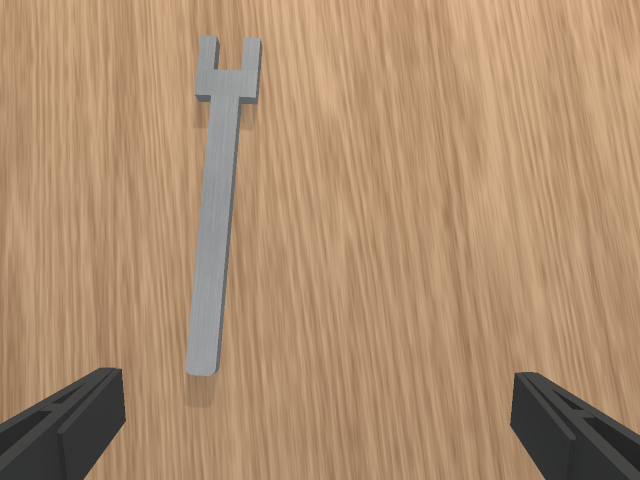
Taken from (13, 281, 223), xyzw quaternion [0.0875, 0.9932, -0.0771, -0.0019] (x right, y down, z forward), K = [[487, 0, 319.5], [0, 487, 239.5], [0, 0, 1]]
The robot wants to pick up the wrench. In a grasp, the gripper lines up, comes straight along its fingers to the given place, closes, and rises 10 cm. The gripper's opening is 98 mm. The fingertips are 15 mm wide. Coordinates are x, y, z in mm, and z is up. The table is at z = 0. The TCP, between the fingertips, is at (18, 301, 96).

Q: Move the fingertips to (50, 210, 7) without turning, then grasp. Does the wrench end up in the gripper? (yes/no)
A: yes
